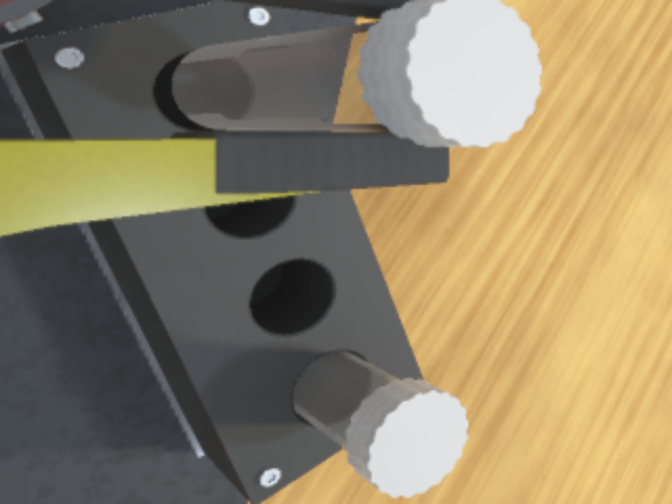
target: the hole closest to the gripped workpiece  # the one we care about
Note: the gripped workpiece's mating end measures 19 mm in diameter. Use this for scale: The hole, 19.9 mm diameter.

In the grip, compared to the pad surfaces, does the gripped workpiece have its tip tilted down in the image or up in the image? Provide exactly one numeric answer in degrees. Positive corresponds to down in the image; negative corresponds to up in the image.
0

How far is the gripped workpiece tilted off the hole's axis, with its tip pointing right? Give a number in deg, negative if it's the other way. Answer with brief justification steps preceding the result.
Tip at [222, 87]
50 mm back along its center line: [337, 79]
If it were straight, that would be at [305, 83]
The difference has a component of 32.0 px right
At about 5.99 px/mm, that's 32.0 / 5.99 = 5.3 mm
Its back end leans asin(5.3 / 50) = 6° that way, so its tip points left
Answer: -6

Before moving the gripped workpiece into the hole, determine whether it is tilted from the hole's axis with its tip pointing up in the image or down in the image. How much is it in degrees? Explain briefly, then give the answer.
Tip at [222, 87]
50 mm back along its center line: [337, 79]
If it were straight, that would be at [305, 83]
The difference has a component of 4.8 px up in the image
At about 5.46 px/mm, that's 4.8 / 5.46 = 0.9 mm
Its back end leans asin(0.9 / 50) = 1° that way, so its tip points down in the image
Answer: down, 1°

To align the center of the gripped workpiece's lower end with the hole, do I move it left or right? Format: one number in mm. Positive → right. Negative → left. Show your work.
Tip at [222, 87], hole at [205, 91]
Gap along the axis ≈ 23.4 mm
Pushed straight in, it lands at [193, 88]
Its miss has a component of 12.0 px left
Scale that way ≈ 4.99 px/mm
Offset = 12.0 / 4.99 = 2.4 mm
Answer: 2.4
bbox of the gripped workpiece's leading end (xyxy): [175, 49, 264, 125]
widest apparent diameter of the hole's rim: 98 px
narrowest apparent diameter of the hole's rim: 80 px
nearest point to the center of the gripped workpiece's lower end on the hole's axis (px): [234, 90]
